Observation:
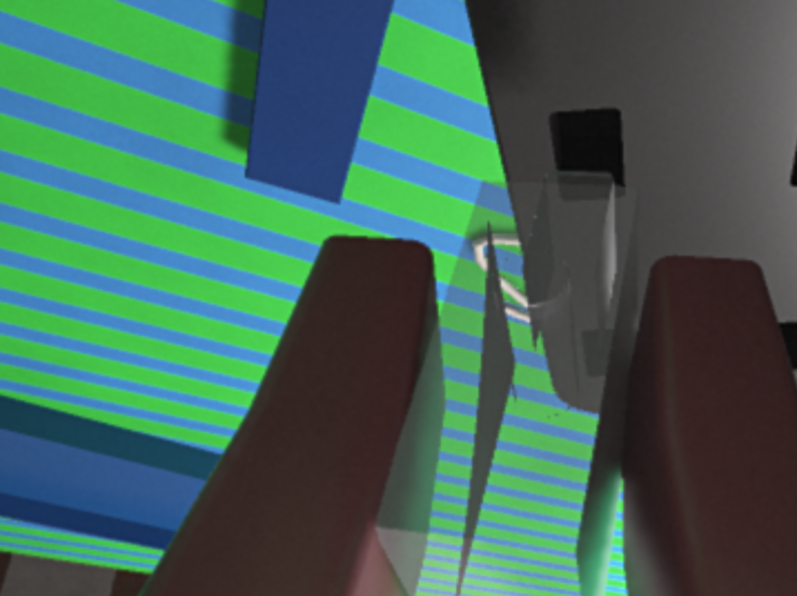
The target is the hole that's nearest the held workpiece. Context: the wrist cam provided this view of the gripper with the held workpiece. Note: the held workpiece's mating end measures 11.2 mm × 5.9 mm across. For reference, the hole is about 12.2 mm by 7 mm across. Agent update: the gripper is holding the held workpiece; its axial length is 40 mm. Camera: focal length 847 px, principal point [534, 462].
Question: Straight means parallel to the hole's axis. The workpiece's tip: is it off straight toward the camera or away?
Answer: Away, by 7°.
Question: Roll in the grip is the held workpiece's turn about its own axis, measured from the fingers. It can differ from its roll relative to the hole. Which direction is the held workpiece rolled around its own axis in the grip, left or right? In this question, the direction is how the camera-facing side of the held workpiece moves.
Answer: Left
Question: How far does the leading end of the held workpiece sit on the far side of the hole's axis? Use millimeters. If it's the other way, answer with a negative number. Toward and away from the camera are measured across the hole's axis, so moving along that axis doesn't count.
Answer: -3
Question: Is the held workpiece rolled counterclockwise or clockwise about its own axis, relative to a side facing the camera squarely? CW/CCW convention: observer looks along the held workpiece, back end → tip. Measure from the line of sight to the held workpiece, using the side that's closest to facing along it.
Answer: Counterclockwise
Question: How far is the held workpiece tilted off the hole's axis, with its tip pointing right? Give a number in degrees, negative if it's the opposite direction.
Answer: 8
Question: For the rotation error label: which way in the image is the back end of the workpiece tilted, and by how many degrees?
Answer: Left, 8°
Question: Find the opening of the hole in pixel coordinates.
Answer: [588, 157]
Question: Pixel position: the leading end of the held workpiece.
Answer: [584, 215]
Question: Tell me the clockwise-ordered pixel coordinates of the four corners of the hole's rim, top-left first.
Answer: [547, 112], [620, 106], [625, 197], [560, 201]
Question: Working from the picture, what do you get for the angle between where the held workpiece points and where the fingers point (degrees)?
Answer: 8
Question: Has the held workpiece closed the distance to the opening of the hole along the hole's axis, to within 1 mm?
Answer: No
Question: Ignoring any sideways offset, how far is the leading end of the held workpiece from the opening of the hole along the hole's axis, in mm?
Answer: 11 mm
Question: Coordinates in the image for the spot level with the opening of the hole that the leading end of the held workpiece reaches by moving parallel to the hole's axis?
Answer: [586, 130]
